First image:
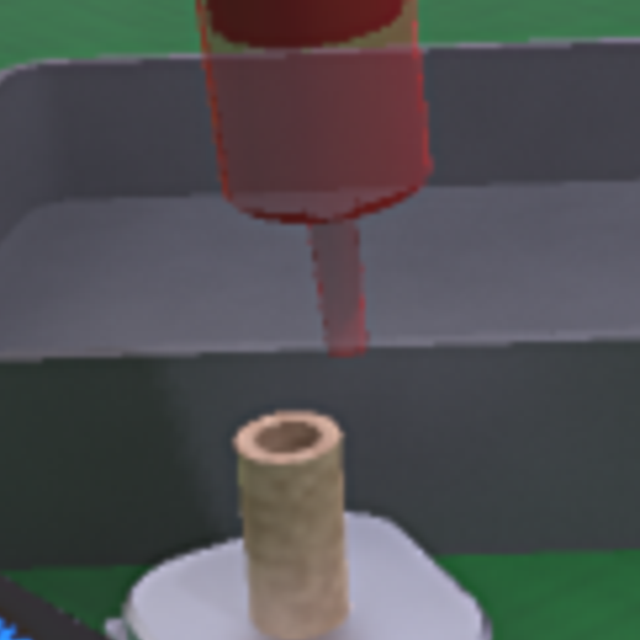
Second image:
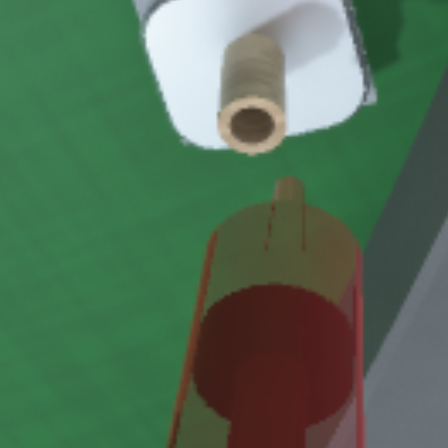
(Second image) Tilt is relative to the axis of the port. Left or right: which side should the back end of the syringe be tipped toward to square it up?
Right
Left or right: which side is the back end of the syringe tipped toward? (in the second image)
Left
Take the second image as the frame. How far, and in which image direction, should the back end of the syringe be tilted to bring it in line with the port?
3° to the right
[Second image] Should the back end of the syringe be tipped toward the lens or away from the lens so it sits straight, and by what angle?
Away from the lens, 4°
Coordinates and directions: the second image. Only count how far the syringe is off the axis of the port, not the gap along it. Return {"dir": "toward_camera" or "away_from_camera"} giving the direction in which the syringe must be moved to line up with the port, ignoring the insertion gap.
{"dir": "toward_camera"}
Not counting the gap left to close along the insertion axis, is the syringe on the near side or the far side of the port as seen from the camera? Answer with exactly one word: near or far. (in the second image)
far
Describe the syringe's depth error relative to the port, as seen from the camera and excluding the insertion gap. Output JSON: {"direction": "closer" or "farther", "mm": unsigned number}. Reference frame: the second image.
{"direction": "farther", "mm": 6.5}
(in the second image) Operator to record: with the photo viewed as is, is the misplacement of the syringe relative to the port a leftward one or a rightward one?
Rightward
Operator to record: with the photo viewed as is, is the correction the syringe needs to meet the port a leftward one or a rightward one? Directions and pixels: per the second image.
Leftward
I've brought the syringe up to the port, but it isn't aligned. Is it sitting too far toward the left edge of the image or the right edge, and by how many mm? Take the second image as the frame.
The right edge, 4.8 mm
